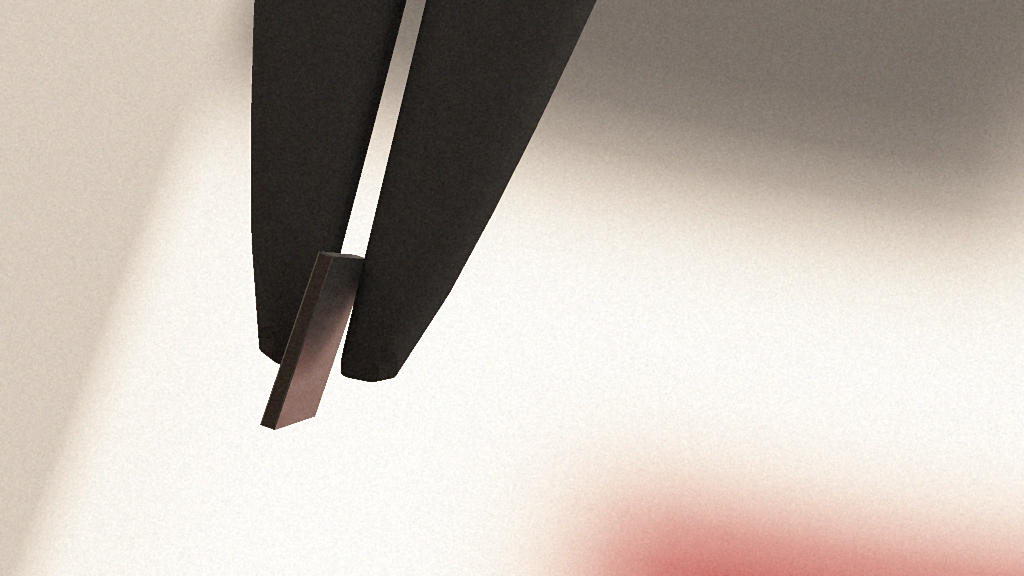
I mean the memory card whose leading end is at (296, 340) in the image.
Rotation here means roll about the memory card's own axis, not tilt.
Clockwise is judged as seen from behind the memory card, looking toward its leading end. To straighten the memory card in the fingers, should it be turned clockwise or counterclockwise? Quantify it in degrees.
clockwise, 8°

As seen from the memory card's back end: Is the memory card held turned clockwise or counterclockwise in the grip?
counterclockwise

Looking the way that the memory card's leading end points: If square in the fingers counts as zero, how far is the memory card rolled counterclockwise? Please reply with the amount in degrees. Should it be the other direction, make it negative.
8
